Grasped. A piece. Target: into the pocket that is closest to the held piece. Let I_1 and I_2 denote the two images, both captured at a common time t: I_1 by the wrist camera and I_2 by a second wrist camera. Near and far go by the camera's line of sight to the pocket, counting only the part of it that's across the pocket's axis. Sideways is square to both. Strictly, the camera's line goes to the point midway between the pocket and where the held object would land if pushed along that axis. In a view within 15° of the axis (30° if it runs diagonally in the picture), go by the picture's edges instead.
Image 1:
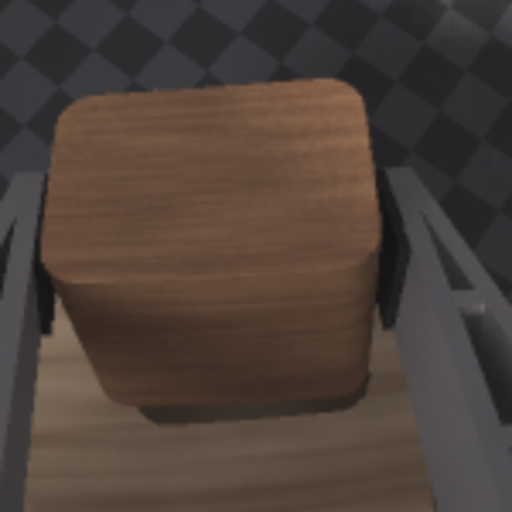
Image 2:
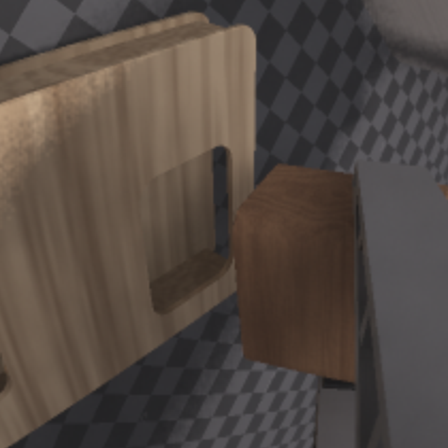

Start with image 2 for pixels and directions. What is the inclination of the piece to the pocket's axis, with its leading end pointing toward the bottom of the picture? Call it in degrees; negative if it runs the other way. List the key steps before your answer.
Leading end at [263, 262]
10 mm back along its center line: [310, 271]
If it were straight, that would be at [302, 283]
The difference has a component of 14.5 px toward the top of the picture
At about 5.05 px/mm, that's 14.5 / 5.05 = 2.9 mm
Its tail end leans asin(2.9 / 10) = 17° that way, so its leading end points toward the bottom of the picture
Final answer: 17
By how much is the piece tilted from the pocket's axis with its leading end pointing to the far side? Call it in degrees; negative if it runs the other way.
-10
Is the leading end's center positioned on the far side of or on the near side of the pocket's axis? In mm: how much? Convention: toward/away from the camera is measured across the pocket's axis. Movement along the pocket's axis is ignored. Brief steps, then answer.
Leading end at [263, 262], pocket at [191, 233]
Gap along the axis ≈ 21.0 mm
Pushed straight in, it lands at [190, 222]
Its miss has a component of 6.2 px to the near side
Scale that way ≈ 2.74 px/mm
Offset = 6.2 / 2.74 = 2.3 mm
Final answer: 2.3 mm to the near side
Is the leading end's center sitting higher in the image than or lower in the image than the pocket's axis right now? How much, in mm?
2.0 mm higher
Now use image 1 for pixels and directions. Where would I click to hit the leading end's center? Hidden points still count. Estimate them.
[232, 318]
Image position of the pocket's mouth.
[248, 336]
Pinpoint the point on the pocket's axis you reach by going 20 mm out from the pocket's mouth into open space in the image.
[254, 317]
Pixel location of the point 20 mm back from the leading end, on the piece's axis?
[220, 244]
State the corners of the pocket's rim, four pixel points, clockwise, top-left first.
[127, 262], [355, 244], [372, 407], [134, 426]
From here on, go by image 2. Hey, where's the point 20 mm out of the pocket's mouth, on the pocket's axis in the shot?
[259, 271]
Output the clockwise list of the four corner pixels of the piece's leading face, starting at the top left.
[283, 156], [287, 296], [243, 368], [230, 215]
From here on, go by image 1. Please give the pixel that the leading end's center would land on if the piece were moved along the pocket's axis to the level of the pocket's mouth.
[229, 338]
